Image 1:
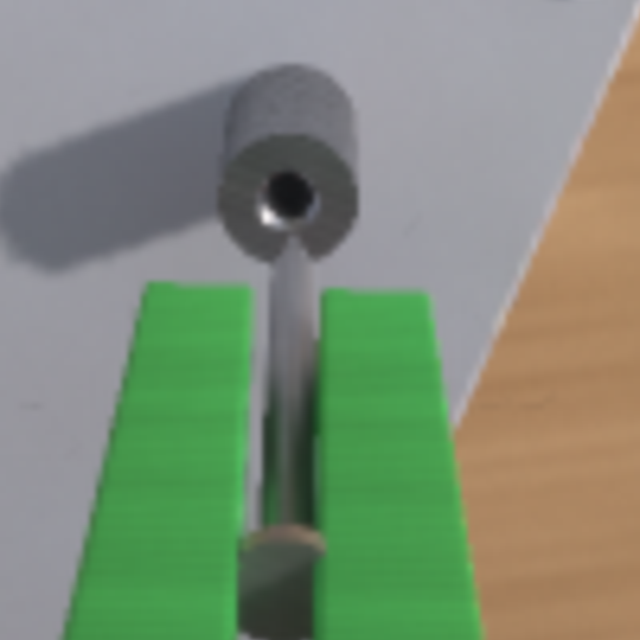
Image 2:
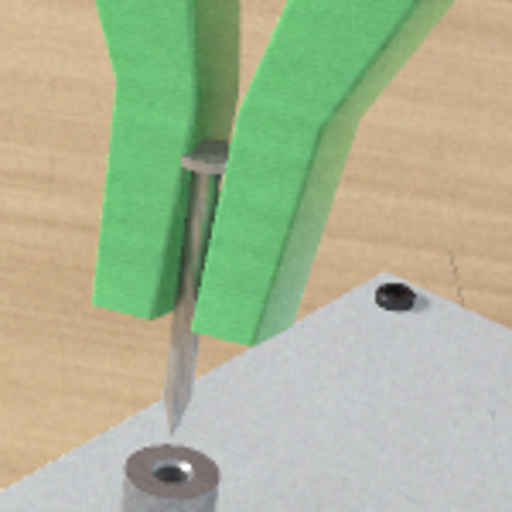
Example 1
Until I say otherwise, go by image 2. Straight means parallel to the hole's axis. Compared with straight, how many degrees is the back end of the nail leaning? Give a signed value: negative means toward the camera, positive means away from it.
+6°
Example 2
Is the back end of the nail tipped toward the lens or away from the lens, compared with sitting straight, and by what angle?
Away from the lens, 6°
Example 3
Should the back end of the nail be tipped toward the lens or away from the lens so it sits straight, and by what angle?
Toward the lens, 6°
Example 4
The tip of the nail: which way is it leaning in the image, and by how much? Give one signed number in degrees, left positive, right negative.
2°
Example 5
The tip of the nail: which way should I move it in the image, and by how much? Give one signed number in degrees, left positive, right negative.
-2°
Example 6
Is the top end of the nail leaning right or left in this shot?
Right.
